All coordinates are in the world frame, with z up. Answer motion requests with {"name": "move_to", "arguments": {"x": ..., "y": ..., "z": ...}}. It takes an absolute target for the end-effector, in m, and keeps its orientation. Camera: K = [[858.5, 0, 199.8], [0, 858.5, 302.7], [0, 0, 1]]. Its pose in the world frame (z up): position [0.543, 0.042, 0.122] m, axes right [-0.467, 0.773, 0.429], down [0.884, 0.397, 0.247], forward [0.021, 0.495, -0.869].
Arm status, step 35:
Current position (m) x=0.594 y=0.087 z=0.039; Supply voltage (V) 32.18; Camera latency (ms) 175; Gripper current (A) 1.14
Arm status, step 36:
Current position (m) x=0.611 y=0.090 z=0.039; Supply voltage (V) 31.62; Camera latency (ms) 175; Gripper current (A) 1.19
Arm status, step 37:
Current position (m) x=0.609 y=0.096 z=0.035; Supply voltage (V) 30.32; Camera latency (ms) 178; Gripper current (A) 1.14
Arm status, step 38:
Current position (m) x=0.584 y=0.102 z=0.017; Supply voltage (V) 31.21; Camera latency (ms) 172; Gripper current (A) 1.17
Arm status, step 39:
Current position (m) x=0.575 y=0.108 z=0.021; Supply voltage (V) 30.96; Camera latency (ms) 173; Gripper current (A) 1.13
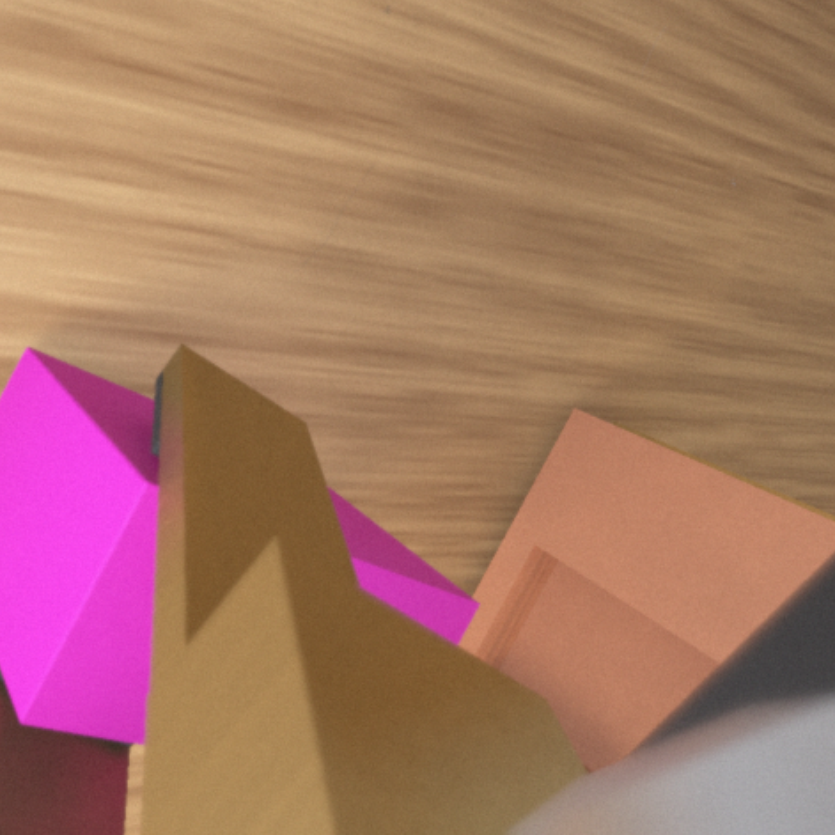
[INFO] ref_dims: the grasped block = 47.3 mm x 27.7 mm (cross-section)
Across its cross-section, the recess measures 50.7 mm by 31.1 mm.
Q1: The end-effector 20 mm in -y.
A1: {"name": "move_to", "arguments": {"x": 0.575, "y": 0.088, "z": 0.021}}
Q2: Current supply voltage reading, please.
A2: 30.96 V
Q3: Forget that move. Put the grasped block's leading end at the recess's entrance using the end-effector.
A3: {"name": "move_to", "arguments": {"x": 0.572, "y": 0.169, "z": 0.030}}
